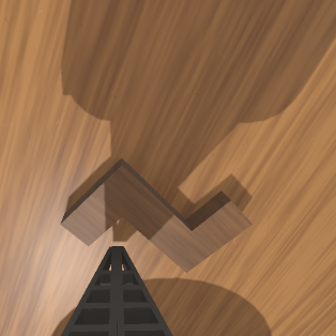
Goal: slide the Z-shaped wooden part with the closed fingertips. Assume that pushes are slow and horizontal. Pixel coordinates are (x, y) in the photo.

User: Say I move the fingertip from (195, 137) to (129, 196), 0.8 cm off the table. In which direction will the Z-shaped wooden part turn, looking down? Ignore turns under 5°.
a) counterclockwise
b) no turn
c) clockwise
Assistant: a
